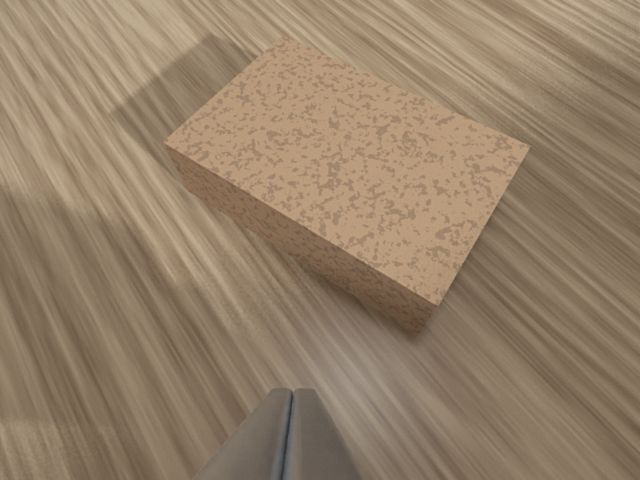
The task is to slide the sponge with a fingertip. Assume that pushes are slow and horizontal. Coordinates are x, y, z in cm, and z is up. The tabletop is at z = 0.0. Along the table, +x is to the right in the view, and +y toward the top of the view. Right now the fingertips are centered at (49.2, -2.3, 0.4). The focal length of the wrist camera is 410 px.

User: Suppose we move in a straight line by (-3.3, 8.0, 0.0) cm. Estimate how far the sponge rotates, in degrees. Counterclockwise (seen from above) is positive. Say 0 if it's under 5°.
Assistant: -11

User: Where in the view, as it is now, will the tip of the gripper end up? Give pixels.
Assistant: (216, 185)

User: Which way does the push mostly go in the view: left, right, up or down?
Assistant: up

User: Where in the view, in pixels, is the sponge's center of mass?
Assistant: (343, 170)
